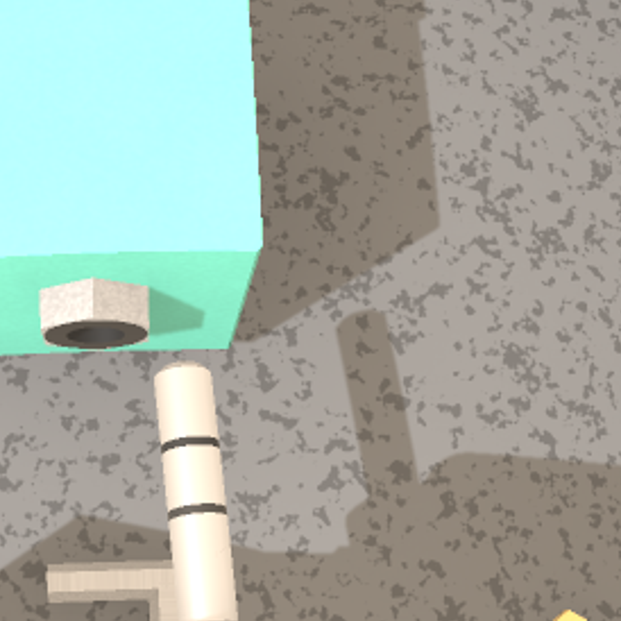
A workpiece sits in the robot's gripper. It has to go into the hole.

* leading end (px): (181, 368)
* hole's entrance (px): (95, 335)
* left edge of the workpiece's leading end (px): (161, 369)
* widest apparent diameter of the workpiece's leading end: 40 px
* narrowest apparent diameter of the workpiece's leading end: 13 px
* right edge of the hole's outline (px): (125, 334)
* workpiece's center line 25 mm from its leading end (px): (205, 587)
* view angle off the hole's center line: 74°
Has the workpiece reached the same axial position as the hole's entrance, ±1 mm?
no
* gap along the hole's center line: 6.9 mm
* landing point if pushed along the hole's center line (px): (179, 309)
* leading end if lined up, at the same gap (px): (96, 389)
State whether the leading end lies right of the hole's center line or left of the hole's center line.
right
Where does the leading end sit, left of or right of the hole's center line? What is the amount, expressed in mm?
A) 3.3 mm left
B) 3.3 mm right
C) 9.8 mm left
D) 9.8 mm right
D
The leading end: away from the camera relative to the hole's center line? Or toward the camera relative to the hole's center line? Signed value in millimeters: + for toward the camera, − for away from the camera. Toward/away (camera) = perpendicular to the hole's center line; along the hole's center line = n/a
9.5
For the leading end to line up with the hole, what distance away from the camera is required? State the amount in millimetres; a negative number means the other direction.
9.5
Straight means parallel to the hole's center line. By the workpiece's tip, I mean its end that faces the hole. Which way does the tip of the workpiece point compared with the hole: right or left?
Left
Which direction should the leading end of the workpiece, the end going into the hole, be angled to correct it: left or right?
right
